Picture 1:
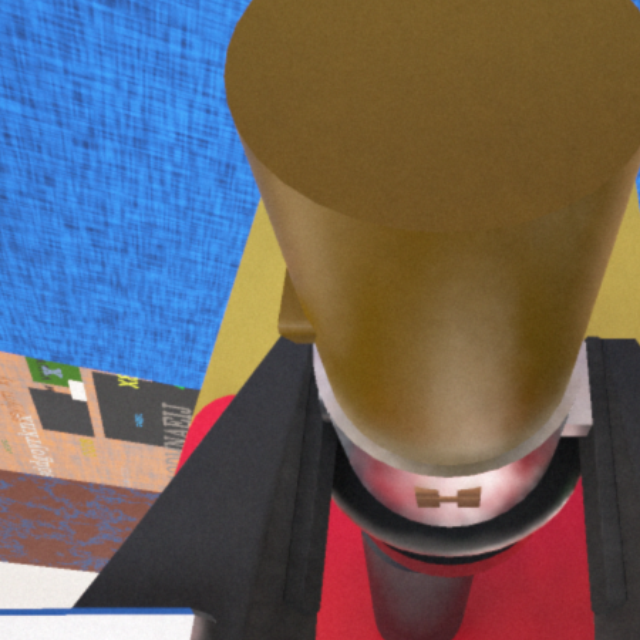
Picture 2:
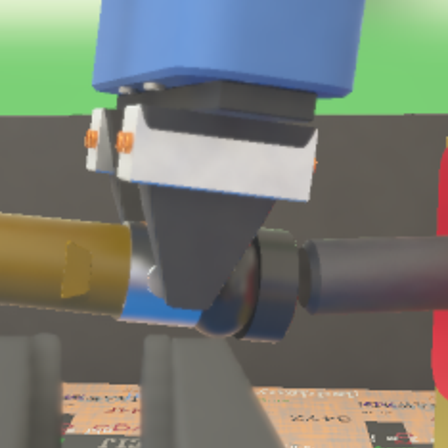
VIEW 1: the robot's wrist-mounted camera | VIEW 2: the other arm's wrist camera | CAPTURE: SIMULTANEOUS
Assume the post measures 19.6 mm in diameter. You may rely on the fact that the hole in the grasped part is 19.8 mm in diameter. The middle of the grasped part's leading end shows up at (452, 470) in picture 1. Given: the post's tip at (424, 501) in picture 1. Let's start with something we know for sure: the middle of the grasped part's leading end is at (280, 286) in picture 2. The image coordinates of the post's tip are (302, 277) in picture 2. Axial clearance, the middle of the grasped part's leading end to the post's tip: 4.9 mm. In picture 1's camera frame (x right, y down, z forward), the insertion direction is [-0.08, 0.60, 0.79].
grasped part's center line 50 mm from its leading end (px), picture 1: (449, 305)
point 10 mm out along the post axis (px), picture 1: (425, 474)
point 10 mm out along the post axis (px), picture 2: (265, 278)
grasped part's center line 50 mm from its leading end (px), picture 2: (92, 267)
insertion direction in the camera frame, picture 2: [0.99, -0.03, 0.13]
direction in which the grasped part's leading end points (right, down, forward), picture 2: [0.98, 0.10, 0.20]
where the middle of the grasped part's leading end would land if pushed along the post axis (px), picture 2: (298, 286)
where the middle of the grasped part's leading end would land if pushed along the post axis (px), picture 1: (450, 484)
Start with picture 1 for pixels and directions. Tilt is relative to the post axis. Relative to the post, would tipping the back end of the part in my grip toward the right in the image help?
Yes
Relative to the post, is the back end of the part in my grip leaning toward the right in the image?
No
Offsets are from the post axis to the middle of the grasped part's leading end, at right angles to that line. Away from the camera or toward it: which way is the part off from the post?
away
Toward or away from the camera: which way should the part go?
Toward the camera
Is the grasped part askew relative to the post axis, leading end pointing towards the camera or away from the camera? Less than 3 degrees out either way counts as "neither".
away
